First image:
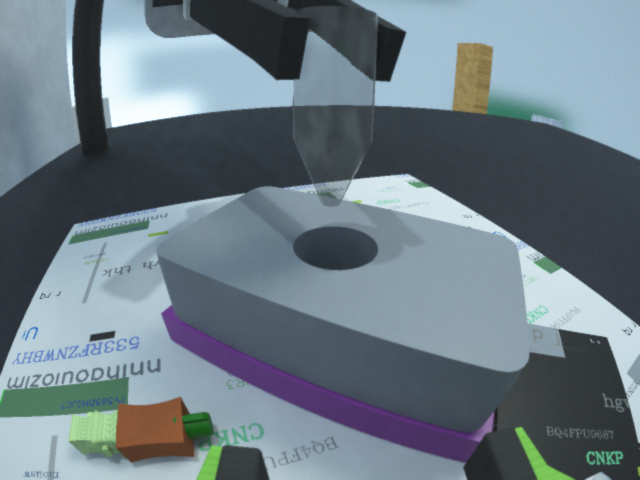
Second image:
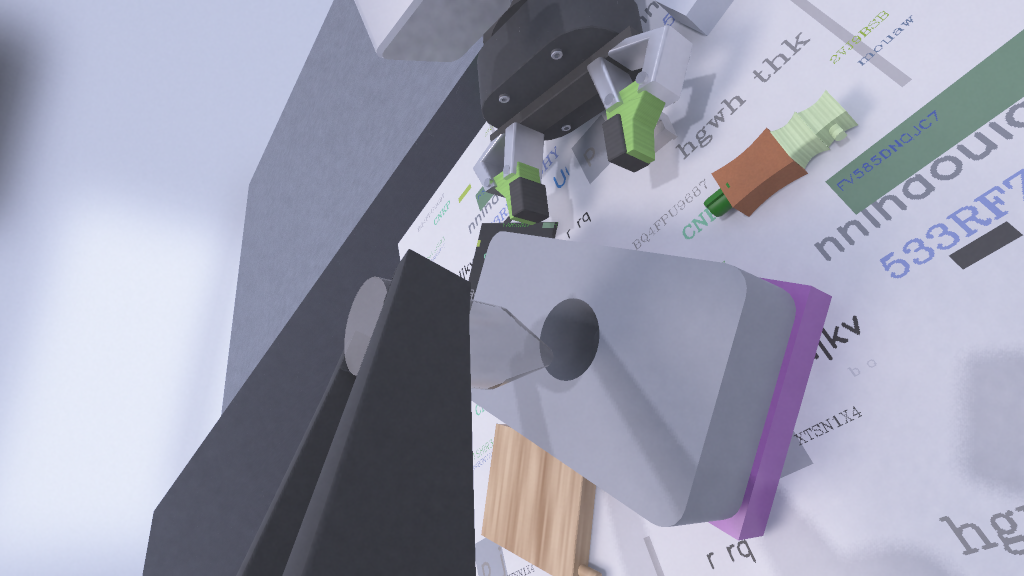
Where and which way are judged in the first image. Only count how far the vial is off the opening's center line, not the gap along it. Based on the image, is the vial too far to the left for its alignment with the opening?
Yes
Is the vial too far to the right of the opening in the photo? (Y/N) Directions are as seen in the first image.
N
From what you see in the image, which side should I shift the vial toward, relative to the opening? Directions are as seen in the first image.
The right
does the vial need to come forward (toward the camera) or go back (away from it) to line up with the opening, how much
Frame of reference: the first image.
forward, 8 mm
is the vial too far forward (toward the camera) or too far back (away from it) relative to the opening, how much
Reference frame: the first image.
too far back, 8 mm
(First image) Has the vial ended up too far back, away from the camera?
Yes
